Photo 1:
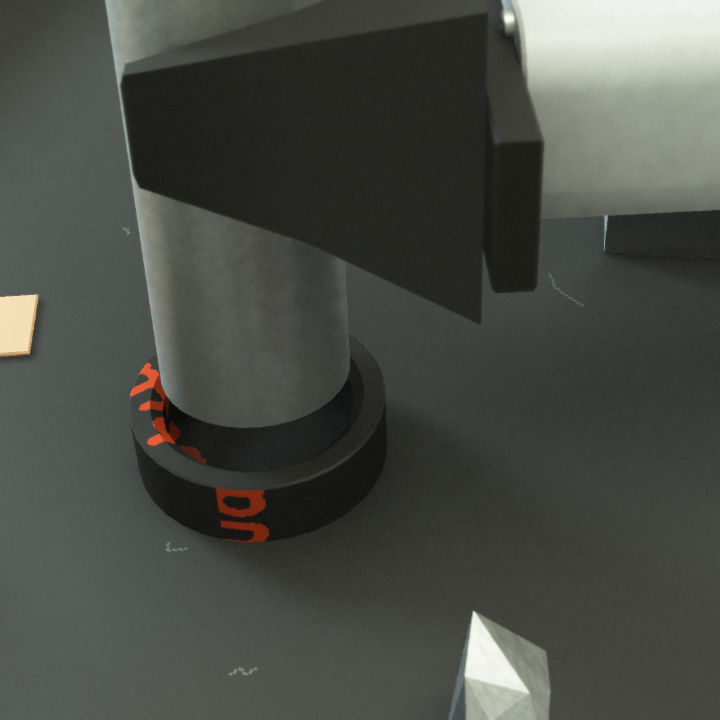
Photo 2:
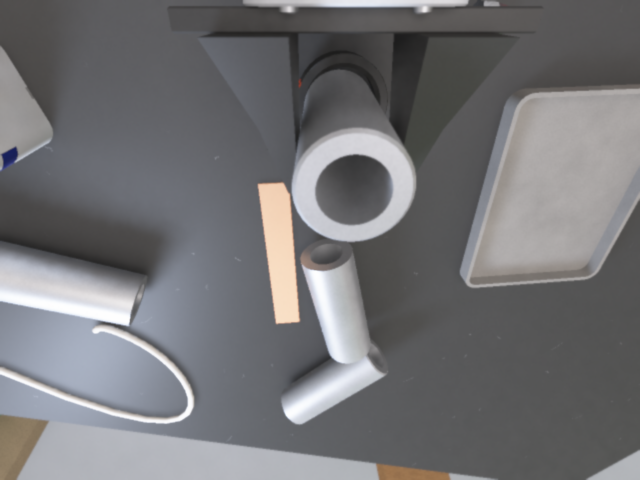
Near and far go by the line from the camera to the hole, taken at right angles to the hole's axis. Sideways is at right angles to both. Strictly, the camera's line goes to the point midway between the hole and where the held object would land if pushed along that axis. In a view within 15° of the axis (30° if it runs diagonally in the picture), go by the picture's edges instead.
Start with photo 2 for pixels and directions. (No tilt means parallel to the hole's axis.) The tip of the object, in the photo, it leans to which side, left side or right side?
right
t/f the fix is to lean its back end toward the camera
false
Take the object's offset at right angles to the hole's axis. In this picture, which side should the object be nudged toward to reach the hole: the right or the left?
It should be nudged toward the right.
